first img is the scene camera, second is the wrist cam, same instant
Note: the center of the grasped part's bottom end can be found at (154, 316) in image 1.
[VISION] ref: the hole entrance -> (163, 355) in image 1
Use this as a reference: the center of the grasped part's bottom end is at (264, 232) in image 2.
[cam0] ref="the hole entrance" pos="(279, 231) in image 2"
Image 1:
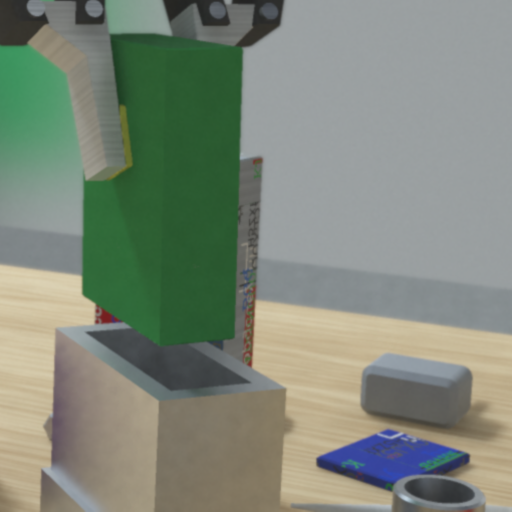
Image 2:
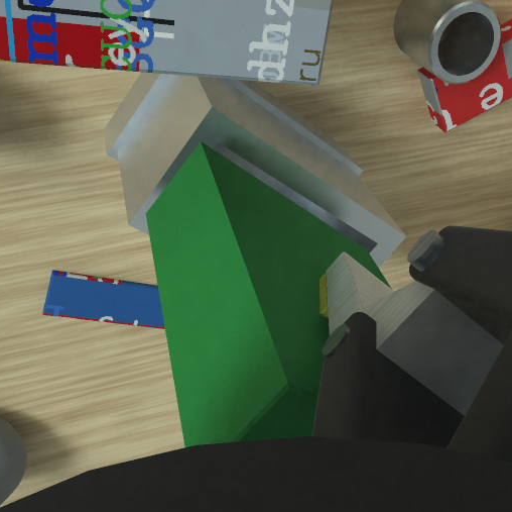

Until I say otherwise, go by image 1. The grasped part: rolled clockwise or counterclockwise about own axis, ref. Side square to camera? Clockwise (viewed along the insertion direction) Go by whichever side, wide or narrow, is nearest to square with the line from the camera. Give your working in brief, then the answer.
Across its leading end, its midline runs from (119, 319) to (187, 313)
Square to the camera, that would run from (116, 315) to (191, 317)
So it's rolled about 24° counterclockwise
=> counterclockwise

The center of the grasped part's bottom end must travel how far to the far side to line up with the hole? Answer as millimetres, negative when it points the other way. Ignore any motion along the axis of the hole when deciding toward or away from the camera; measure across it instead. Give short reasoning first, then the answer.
Image 1: leading end at (154, 316), hole at (163, 355)
Image 2: leading end at (264, 232), hole at (279, 231)
Let g be the gap along the axis, d the offset away from image 1's camera, and s the offset to the right in image 1
s ≈ -2.8 mm
In image 1 it looks 9.7 mm out along the axis: 0.96 g + 0.28 d = 9.7
In image 2 it looks -1.3 mm out along the axis: 0.57 g - 0.82 d - 0.03 s = -1.3
Solving: g = 8.0 mm, d = 7.2 mm
=> -7.2

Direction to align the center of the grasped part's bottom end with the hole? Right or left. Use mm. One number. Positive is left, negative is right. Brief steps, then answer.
Leading end at (154, 316), hole at (163, 355)
Gap along the axis ≈ 8.0 mm
Pushed straight in, it lands at (152, 347)
Its miss has a component of 11.1 px left
Scale that way ≈ 3.98 px/mm
Offset = 11.1 / 3.98 = 2.8 mm
=> -2.8

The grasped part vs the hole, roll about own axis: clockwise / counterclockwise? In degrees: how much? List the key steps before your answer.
Across its leading end, its midline runs from (119, 319) to (187, 313)
Matched to the hole, that would run from (120, 320) to (187, 313)
So it's rolled about 1° clockwise
=> 1° clockwise

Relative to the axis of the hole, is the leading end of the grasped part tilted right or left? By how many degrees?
1° right

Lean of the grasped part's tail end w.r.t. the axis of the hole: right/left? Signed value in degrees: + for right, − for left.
-1
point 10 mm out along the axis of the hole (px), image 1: (165, 316)
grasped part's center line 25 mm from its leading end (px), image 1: (156, 219)
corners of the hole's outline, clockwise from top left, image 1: (83, 331), (157, 326), (252, 382), (170, 390)
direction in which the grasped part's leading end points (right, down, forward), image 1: [-0.01, 0.99, 0.15]
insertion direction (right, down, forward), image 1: [-0.03, 0.99, 0.14]
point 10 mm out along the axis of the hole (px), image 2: (290, 252)
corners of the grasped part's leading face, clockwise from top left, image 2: (200, 143), (363, 249), (315, 302), (148, 212)
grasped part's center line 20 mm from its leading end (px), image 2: (286, 283)
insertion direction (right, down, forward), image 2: [-0.30, -0.57, 0.76]
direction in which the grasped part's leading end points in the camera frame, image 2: [-0.29, -0.59, 0.76]
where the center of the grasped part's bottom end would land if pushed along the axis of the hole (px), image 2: (256, 215)

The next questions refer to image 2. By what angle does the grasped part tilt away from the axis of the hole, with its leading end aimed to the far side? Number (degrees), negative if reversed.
0
